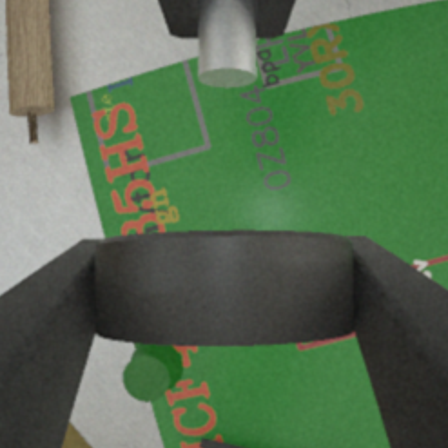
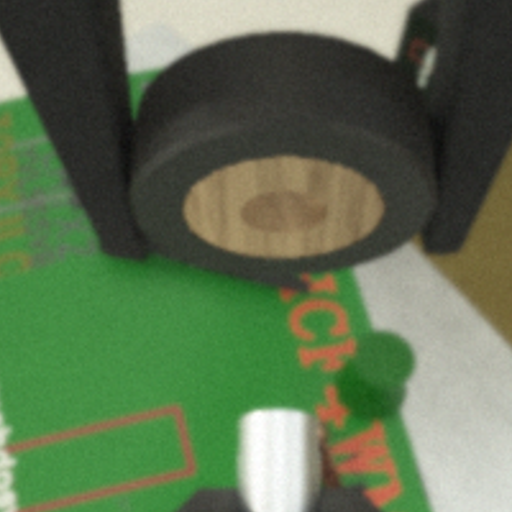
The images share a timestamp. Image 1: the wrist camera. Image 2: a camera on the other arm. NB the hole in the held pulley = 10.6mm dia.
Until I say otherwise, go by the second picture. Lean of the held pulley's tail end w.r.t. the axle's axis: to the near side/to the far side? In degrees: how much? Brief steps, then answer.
Leading end at (283, 213)
10 mm back along its center line: (282, 147)
If it were straight, that would be at (283, 147)
The difference has a component of 0.0 px to the far side
At about 4.35 px/mm, that's 0.0 / 4.35 = 0.0 mm
Its tail end leans asin(0.0 / 10) = 0° that way
Answer: 0°

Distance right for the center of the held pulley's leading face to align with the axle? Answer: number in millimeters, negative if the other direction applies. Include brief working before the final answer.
Leading end at (283, 213), axle at (279, 421)
Gap along the axis ≈ 26.1 mm
Pushed straight on, it lands at (284, 415)
Its miss has a component of 5.2 px right
Scale that way ≈ 8.79 px/mm
Offset = 5.2 / 8.79 = 0.6 mm
Answer: -0.6

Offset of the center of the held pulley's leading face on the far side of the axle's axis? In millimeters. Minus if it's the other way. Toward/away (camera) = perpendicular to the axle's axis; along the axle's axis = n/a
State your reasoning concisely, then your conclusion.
The second picture: leading end at (283, 213), axle at (279, 421)
The first picture: leading end at (223, 240), axle at (227, 78)
Let g be the gap along the axis, d the offset away from the second picture's camera, and s the offset to the right in the second picture
s ≈ 0.6 mm
In the second picture it looks 25.9 mm out along the axis: 0.96 g - 0.27 d = 25.9
In the first picture it looks 23.5 mm out along the axis: 0.94 g + 0.34 d = 23.5
Solving: g = 26.1 mm, d = -3.1 mm
Answer: -3.1
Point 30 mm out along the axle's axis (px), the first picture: (227, 267)
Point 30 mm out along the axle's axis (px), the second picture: (279, 198)
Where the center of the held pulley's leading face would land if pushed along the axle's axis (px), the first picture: (223, 72)

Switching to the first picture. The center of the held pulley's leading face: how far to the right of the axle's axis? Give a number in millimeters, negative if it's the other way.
-0.6
